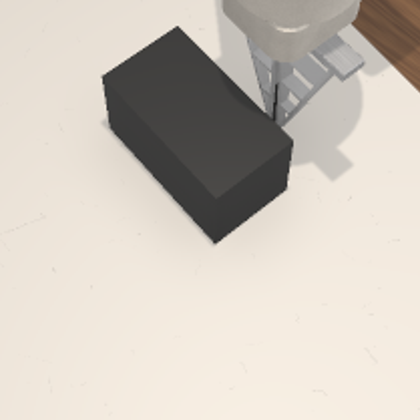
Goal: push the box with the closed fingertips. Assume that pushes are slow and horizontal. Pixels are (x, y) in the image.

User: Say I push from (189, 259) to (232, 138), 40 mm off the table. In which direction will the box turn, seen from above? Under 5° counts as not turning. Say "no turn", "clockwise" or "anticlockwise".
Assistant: anticlockwise
